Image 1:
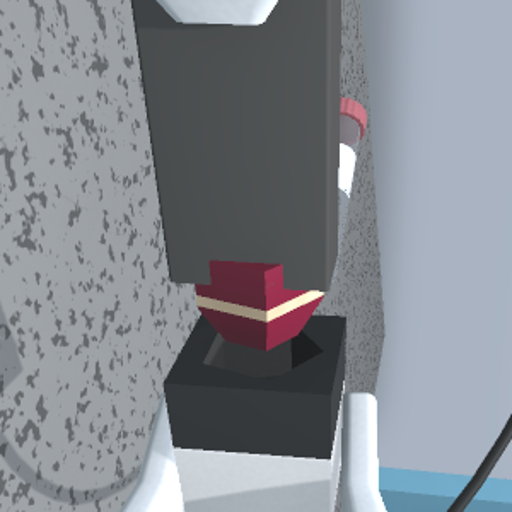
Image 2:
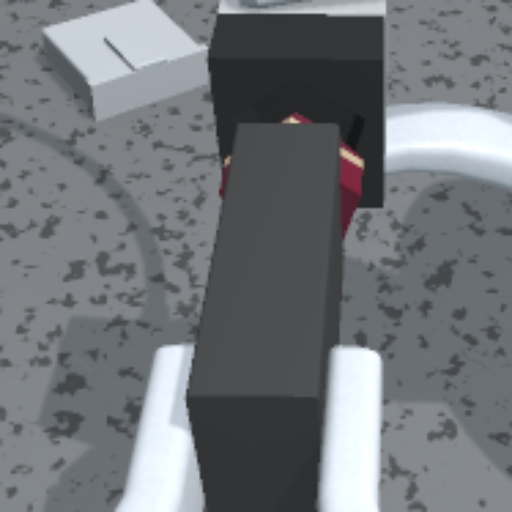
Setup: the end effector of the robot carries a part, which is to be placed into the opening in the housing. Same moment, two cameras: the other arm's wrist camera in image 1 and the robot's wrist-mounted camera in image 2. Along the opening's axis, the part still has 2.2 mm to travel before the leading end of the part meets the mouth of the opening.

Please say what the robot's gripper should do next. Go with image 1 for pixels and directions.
It's lined up and straight, so push it straight in.
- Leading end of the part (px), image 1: (261, 332)
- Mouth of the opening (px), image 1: (262, 347)
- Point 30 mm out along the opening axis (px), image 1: (247, 94)
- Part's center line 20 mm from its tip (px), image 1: (251, 171)
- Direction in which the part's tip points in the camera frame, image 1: [-0.02, 0.81, 0.59]
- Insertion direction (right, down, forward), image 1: [-0.02, 0.81, 0.59]
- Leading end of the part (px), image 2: (299, 148)
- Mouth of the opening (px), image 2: (300, 137)
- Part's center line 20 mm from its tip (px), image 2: (285, 263)
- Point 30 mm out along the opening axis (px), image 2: (278, 316)
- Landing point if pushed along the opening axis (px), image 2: (300, 137)
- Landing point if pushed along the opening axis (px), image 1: (262, 347)
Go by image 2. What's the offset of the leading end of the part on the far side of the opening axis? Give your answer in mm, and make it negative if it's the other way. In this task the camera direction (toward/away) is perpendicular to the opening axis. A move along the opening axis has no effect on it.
0
